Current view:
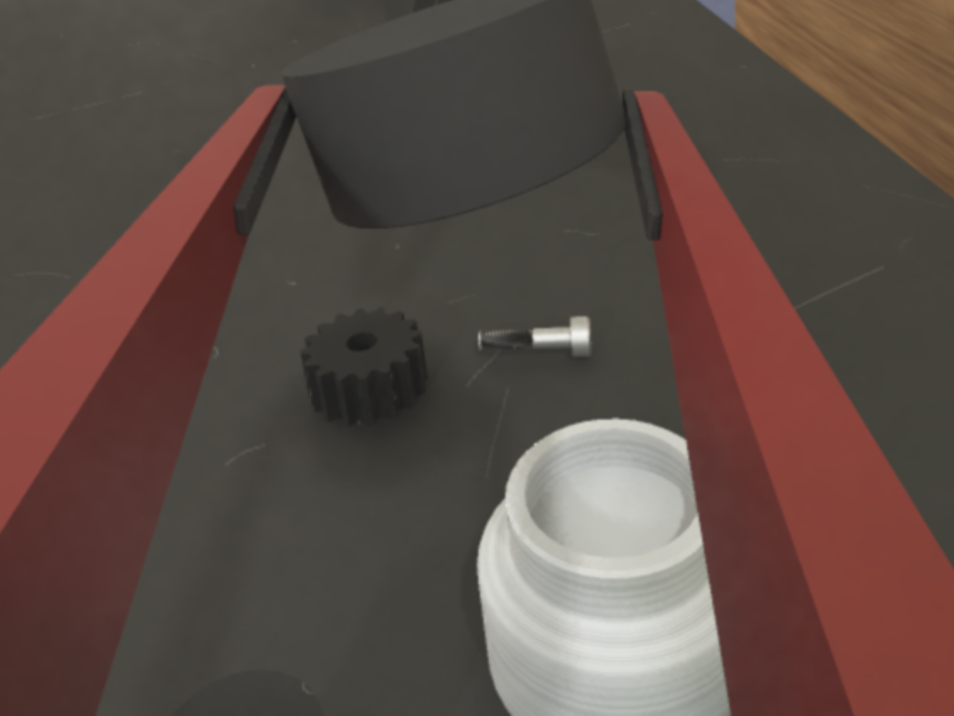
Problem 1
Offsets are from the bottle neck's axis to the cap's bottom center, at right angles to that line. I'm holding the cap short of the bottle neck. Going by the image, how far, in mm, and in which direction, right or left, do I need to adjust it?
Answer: 18 mm, right
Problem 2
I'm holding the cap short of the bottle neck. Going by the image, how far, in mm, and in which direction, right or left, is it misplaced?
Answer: 18 mm, left
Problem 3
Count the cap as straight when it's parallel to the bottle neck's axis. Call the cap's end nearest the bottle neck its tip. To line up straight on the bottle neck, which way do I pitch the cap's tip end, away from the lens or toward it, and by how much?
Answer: Away from the lens, 10°
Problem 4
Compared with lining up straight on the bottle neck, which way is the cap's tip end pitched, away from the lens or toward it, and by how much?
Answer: Toward the lens, 10°
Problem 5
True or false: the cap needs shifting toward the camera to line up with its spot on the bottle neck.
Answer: False
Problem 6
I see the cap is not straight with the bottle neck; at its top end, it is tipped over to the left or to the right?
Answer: It is tipped to the left.
